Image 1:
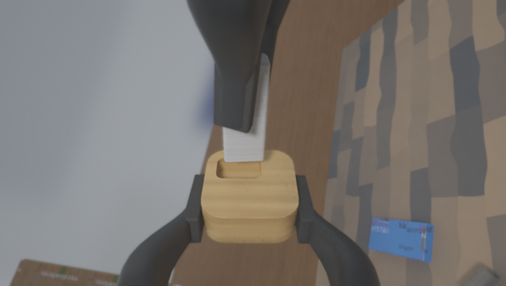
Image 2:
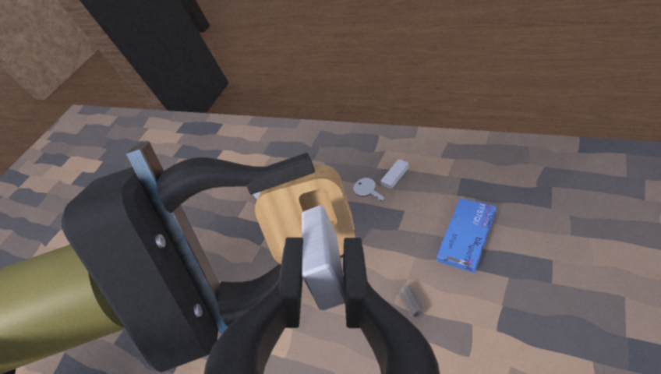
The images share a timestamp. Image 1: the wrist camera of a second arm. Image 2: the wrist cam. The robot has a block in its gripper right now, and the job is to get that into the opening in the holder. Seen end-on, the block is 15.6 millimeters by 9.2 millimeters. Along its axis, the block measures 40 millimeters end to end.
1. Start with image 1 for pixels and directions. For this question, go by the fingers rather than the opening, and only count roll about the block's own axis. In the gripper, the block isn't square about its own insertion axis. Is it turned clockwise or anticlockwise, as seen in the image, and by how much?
anticlockwise, 22.2°
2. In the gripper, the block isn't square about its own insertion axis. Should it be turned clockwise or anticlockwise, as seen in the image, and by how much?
clockwise, 22.2°
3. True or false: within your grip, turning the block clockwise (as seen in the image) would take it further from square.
False
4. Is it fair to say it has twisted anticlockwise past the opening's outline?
Yes
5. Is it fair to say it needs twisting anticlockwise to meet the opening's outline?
No
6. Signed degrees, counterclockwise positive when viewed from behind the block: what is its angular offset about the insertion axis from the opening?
+5.0
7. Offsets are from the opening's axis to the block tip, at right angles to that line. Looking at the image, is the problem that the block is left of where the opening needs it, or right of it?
It's right of it.
